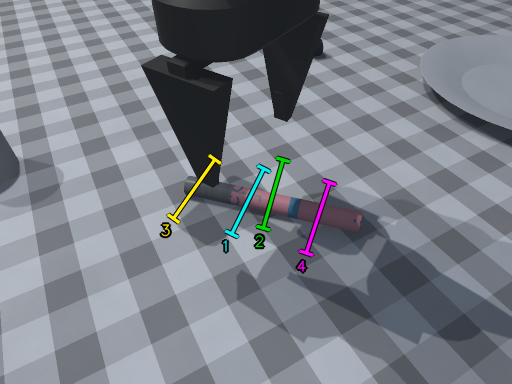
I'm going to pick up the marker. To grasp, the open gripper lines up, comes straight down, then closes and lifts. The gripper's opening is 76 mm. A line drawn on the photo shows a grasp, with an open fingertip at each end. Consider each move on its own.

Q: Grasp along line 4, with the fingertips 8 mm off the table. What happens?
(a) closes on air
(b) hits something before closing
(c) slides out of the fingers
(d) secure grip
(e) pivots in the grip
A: d

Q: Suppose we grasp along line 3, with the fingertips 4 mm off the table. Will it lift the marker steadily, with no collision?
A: Yes

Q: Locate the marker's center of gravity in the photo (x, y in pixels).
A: (269, 202)

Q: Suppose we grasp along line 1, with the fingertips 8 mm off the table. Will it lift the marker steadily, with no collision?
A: Yes
